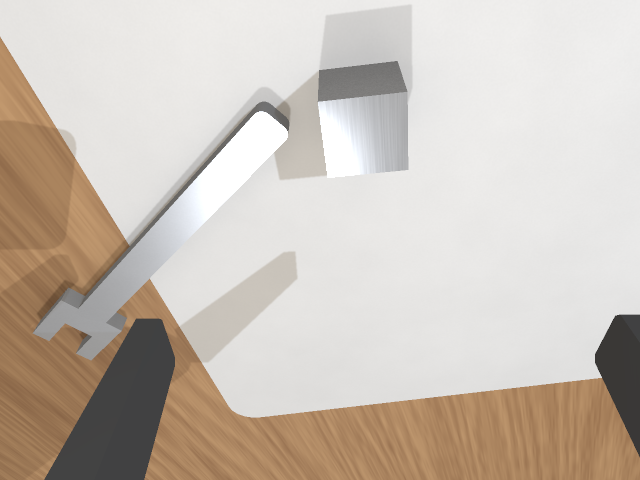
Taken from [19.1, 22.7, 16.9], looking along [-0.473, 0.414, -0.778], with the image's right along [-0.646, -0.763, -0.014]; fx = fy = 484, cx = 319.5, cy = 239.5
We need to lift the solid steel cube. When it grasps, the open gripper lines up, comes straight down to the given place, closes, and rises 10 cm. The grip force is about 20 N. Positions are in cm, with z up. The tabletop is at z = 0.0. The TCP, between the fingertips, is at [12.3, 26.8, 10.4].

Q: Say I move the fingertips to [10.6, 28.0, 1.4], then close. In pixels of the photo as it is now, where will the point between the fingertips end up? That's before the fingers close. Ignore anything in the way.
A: [362, 186]

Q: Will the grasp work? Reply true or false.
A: false
